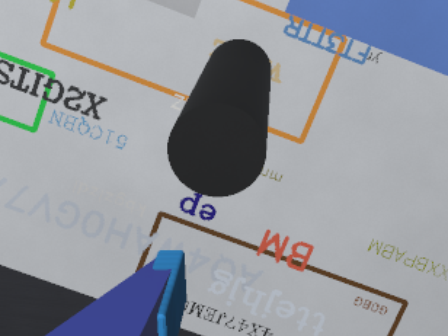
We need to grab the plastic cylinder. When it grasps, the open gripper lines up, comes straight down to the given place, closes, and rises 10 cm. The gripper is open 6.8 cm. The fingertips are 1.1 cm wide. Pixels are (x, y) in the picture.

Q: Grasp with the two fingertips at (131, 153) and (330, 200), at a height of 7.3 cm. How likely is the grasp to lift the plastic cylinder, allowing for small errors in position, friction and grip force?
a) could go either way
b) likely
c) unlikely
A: c
